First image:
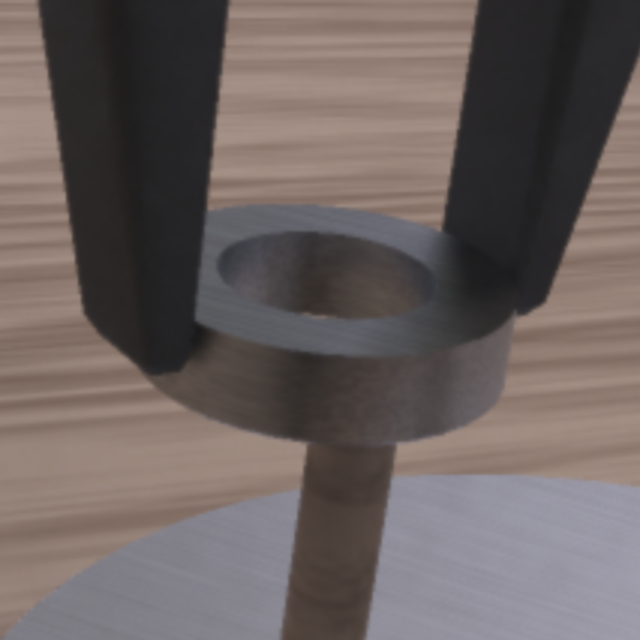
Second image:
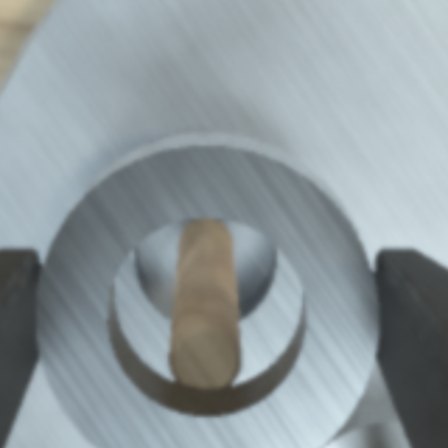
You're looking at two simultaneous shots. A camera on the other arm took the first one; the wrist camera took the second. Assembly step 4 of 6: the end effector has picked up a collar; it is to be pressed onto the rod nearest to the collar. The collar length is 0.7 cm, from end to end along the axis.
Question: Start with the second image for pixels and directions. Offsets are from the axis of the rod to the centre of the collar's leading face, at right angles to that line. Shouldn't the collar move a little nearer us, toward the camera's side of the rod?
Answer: No
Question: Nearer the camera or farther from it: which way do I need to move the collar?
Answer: Farther from it.
